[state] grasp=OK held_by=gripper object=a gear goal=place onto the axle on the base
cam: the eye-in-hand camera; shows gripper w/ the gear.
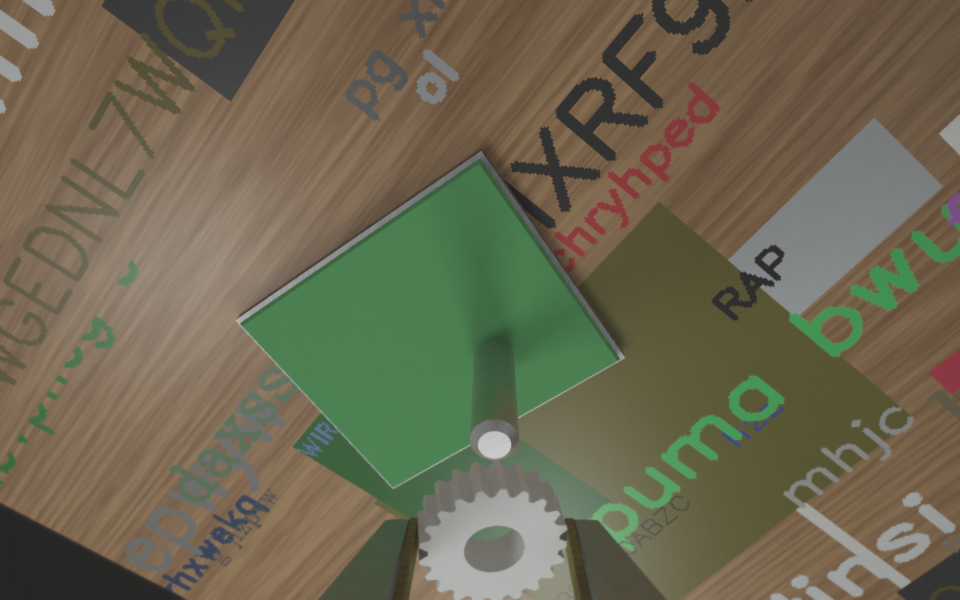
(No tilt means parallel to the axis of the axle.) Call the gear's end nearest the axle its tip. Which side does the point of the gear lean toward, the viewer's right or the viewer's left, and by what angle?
The viewer's left, 7°
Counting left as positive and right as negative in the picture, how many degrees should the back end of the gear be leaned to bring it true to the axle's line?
7°
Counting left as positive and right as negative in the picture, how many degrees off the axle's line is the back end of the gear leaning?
-7°
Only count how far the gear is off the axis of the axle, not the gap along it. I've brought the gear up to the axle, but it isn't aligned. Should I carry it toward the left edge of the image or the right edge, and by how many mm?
The right edge, 1.4 mm
